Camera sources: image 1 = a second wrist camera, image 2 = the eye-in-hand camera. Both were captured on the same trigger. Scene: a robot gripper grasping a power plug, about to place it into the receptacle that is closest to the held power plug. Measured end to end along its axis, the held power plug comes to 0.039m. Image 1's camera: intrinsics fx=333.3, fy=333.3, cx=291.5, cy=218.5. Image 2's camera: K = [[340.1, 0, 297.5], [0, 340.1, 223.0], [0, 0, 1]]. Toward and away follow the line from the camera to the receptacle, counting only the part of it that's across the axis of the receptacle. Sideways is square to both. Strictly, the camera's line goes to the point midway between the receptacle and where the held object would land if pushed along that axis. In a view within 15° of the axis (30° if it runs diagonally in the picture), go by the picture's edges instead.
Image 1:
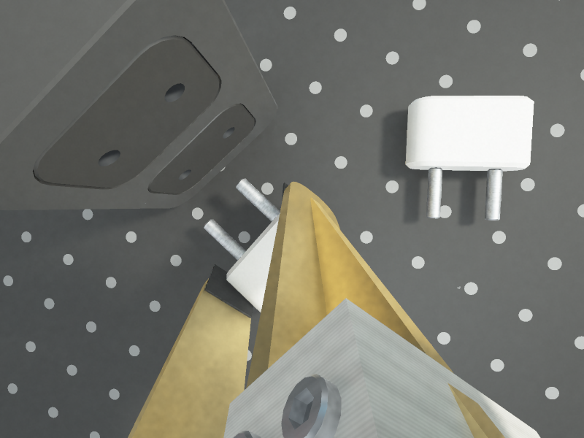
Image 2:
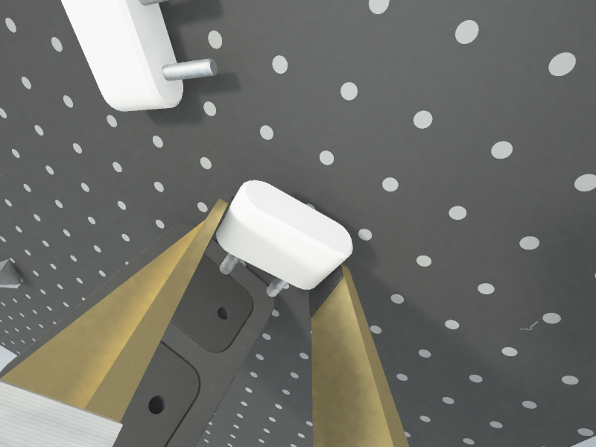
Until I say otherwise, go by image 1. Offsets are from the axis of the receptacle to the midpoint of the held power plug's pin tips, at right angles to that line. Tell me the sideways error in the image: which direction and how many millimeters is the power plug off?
Left, 6 mm
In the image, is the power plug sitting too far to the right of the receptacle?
No
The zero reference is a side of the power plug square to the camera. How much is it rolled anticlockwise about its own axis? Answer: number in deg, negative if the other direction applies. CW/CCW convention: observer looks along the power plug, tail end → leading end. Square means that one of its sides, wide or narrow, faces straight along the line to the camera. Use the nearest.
25.3
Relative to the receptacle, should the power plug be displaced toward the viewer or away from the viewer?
Toward the viewer
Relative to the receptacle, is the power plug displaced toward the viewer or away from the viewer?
Away from the viewer
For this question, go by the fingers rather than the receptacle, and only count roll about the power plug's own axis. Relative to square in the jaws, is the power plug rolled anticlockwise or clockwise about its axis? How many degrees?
0.0°
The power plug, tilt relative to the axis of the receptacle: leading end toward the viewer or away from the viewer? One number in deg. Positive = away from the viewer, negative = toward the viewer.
0.8
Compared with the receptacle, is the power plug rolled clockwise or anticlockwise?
anticlockwise
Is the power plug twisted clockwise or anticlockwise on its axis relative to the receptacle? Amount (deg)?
13.3° anticlockwise
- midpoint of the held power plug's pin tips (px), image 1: x=223, y=203
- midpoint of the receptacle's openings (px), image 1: x=206, y=154
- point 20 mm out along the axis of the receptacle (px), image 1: x=249, y=202
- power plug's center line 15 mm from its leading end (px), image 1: x=255, y=233
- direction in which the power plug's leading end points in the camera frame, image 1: [-0.73, -0.68, 0.05]
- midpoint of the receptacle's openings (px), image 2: x=203, y=296
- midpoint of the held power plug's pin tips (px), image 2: x=248, y=281
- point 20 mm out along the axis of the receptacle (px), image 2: x=226, y=273
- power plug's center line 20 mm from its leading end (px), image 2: x=272, y=251
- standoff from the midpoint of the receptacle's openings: 13 mm
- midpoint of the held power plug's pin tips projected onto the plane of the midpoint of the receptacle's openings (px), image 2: x=233, y=295
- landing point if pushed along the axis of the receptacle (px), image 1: x=198, y=174
